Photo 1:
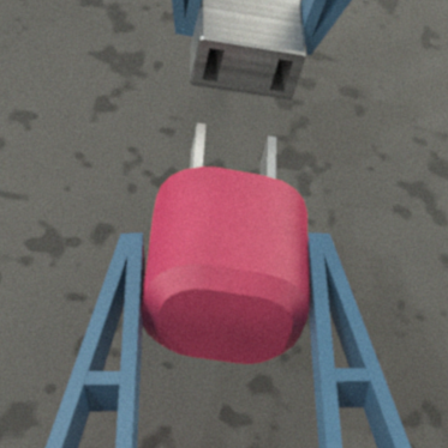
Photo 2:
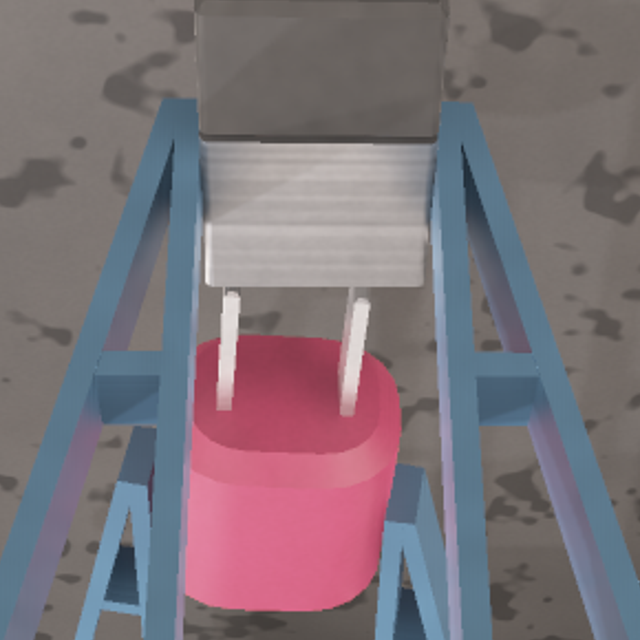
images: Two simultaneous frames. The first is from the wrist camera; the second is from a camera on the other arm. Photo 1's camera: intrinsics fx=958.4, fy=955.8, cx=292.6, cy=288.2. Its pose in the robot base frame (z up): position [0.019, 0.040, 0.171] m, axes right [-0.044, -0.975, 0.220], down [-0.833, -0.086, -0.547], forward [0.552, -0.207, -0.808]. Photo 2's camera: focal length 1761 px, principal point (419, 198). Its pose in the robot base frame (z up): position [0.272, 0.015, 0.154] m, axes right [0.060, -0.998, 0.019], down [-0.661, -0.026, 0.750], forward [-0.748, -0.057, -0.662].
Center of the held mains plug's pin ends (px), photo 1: (233, 142)
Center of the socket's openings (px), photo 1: (247, 70)
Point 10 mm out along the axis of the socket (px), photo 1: (248, 108)
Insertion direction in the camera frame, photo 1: [-0.05, -0.81, 0.59]
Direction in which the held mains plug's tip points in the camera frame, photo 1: [-0.01, -0.75, 0.66]
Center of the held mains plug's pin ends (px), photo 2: (297, 275)
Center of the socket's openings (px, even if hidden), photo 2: (315, 241)
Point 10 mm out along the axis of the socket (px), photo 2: (313, 312)
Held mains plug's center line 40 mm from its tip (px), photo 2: (270, 528)
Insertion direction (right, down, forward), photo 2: [0.06, -0.69, -0.72]
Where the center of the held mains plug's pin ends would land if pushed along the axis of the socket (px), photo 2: (299, 189)
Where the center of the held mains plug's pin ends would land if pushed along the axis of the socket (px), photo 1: (232, 95)
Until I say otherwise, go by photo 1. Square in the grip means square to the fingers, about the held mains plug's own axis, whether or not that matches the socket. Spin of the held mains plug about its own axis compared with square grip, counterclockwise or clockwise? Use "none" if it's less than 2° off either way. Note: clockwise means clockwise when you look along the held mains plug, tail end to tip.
Clockwise
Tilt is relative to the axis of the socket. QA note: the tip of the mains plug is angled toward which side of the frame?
Right
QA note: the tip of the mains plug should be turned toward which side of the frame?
Left
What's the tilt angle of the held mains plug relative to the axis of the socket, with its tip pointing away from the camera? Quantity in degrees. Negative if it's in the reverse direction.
5
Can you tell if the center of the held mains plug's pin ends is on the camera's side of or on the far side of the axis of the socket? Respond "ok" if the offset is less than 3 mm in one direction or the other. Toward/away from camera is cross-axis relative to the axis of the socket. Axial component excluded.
Far side
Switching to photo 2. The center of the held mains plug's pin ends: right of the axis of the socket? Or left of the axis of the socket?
Left
